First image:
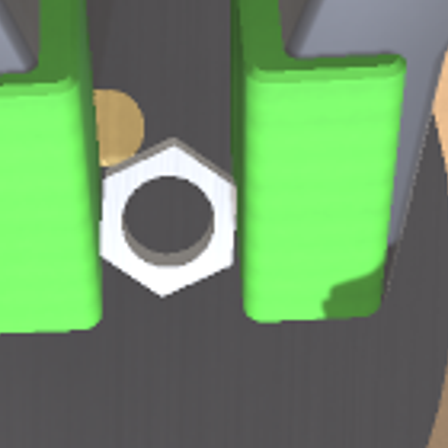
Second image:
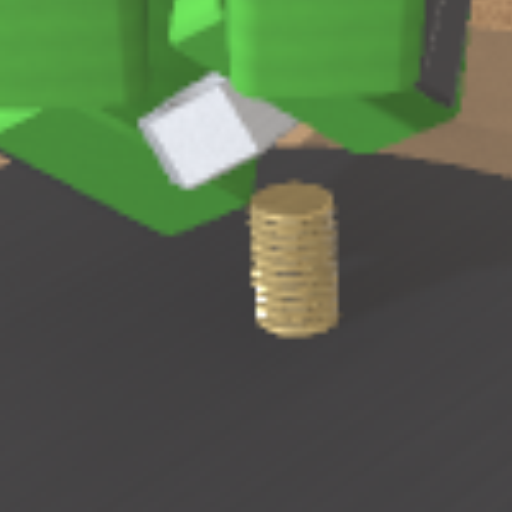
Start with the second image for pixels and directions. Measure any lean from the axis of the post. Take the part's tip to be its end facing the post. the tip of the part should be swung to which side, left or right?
left
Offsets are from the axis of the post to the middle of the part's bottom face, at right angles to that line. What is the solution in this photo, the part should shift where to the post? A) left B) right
B
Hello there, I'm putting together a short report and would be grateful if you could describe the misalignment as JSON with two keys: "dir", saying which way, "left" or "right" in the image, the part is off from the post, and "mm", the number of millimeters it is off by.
{"dir": "left", "mm": 3}
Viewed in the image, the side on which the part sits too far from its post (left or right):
Left
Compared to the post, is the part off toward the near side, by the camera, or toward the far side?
Toward the near side, 5 mm.
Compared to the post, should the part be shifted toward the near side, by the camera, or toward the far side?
Toward the far side, 5 mm.
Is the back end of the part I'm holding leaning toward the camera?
No.
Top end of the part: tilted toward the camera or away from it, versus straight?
Away
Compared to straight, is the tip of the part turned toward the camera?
Yes
